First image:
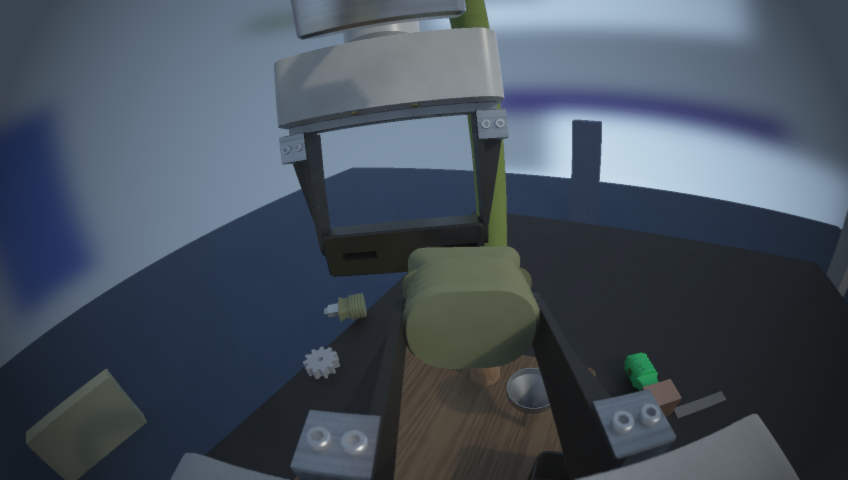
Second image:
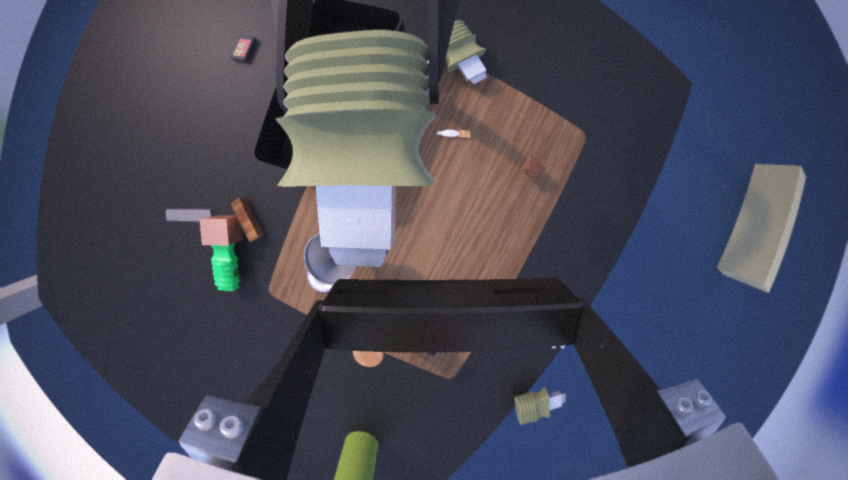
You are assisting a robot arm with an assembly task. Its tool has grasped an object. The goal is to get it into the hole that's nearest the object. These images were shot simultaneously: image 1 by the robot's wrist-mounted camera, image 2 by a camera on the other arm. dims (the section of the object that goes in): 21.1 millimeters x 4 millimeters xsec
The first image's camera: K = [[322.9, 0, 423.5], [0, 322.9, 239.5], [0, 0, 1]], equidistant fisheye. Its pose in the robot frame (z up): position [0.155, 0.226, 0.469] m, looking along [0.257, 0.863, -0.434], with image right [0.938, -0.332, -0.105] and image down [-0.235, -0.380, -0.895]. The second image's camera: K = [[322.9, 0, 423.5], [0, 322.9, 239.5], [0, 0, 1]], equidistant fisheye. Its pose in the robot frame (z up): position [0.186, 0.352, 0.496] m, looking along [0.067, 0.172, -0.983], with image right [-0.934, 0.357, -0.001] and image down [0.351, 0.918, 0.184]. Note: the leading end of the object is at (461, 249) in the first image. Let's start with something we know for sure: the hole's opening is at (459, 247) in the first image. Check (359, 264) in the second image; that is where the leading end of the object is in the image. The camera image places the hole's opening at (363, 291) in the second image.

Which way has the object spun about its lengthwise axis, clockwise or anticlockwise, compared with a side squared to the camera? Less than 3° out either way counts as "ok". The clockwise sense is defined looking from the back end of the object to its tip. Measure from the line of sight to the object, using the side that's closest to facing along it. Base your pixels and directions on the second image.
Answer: clockwise
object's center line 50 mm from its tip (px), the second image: (356, 122)
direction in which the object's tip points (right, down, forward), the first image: [0.05, -0.35, 0.94]
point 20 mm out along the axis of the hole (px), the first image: (462, 261)
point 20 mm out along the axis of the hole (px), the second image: (360, 242)
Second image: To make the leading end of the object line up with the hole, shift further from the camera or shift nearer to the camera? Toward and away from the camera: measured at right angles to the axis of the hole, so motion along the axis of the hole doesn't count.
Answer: further
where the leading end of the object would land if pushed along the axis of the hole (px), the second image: (361, 296)
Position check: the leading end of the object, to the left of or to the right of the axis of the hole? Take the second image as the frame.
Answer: left
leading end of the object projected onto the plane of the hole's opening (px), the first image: (459, 241)
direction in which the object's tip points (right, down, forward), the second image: [-0.02, 0.96, 0.28]
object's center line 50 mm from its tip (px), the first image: (467, 295)
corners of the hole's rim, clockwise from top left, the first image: (441, 245), (477, 242), (478, 249), (441, 252)
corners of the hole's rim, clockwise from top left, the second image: (338, 288), (391, 289), (390, 294), (335, 293)
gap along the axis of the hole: 12.8 mm
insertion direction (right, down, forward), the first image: [0.03, -0.36, 0.93]
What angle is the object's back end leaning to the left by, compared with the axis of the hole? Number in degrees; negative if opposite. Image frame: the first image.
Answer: 1
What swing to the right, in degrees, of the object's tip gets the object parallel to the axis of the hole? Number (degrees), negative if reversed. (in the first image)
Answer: -1
